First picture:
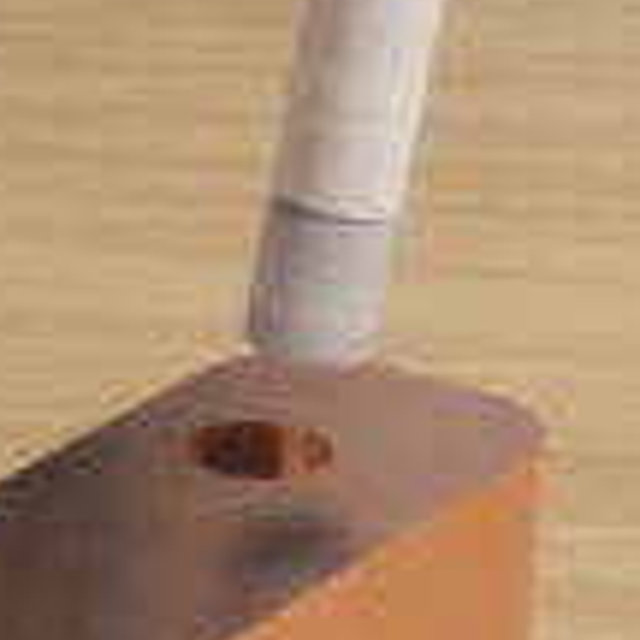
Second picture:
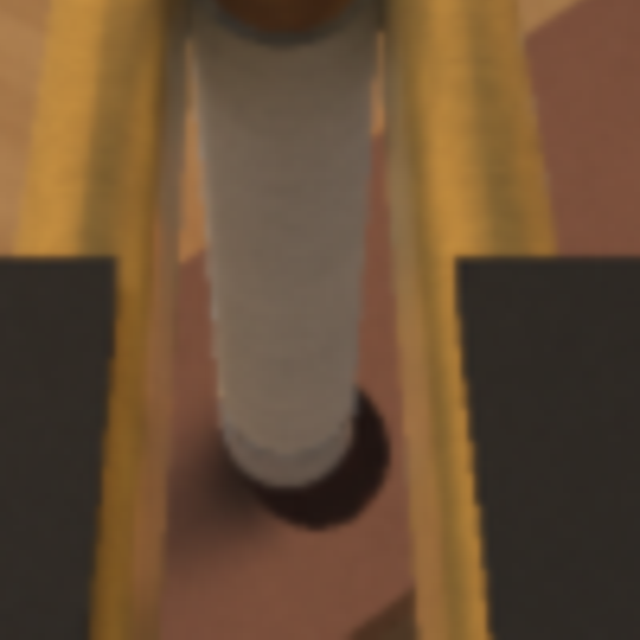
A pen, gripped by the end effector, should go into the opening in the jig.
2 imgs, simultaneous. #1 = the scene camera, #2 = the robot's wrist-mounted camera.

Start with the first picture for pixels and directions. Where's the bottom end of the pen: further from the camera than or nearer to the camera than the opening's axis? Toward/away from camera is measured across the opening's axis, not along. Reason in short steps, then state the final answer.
The first picture: bottom at [303, 357], opening at [256, 450]
The second picture: bottom at [287, 420], opening at [314, 448]
Let g be the gap along the axis, d the offset away from the first picture's camera, and s the offset to the right in the first picture
s ≈ 2.8 mm
In the first picture it looks 6.4 mm out along the axis: 0.93 g + 0.37 d = 6.4
In the second picture it looks 0.2 mm out along the axis: 0.26 g - 0.94 d - 0.22 s = 0.2
Solving: g = 6.5 mm, d = 0.9 mm
Answer: Further

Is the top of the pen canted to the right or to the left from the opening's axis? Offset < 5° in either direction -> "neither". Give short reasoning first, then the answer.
Bottom at [303, 357]
20 mm back along its center line: [360, 71]
If it were straight, that would be at [317, 71]
The difference has a component of 42.8 px to the right
At about 15.15 px/mm, that's 42.8 / 15.15 = 2.8 mm
Its top leans asin(2.8 / 20) = 8° that way, so its bottom points to the left
Answer: Right

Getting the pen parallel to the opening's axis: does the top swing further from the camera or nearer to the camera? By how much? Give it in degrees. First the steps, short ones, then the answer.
If it were straight, the pen would be seen about 69° from end-on
It's seen about 74° from end-on
Its top leans 74 - 69 = 5° further from the camera, so its bottom points nearer to the camera
Answer: Nearer, 5°
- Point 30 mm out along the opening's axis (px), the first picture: [276, 22]
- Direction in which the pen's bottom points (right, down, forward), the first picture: [-0.20, 0.90, 0.38]
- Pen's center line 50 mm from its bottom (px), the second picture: [285, 219]
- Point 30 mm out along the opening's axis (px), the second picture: [393, 345]
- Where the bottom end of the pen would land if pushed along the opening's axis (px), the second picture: [272, 441]
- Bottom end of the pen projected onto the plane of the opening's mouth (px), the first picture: [298, 447]

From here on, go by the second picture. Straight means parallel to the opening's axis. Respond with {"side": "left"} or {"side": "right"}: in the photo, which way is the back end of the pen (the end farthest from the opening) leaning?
{"side": "left"}

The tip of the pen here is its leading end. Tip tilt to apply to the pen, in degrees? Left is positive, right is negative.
+9°
